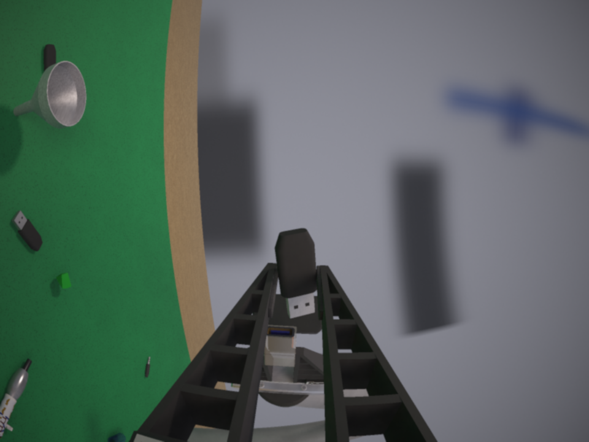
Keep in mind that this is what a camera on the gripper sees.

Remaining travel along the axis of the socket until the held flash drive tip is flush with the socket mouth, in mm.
17.5 mm

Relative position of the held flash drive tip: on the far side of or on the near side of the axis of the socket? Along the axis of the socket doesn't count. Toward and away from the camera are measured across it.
near side

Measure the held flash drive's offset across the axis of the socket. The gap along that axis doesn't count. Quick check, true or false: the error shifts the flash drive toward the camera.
True

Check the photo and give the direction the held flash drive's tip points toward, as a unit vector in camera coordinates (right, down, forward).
[0.09, 0.94, 0.32]

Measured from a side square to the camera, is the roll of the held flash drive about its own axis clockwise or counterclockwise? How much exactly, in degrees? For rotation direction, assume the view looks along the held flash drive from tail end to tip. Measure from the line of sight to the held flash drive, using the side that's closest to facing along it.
counterclockwise, 14°

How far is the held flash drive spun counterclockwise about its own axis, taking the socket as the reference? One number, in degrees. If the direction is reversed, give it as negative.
18

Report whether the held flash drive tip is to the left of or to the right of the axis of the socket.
right

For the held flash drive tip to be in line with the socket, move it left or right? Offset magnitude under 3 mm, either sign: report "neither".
left

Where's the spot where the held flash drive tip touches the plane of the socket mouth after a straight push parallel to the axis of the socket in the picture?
(299, 339)

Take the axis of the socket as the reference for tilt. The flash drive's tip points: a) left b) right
b

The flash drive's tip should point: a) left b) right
a

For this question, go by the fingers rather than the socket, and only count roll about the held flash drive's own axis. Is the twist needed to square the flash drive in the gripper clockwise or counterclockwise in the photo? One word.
clockwise

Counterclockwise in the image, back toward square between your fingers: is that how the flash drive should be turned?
No

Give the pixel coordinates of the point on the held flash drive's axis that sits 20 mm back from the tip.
(297, 276)

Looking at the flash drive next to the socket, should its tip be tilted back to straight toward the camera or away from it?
Its tip should be tilted back away from the camera.

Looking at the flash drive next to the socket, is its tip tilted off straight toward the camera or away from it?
Its tip is tilted off toward the camera.

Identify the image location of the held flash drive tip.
(301, 313)

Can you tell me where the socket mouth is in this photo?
(280, 331)
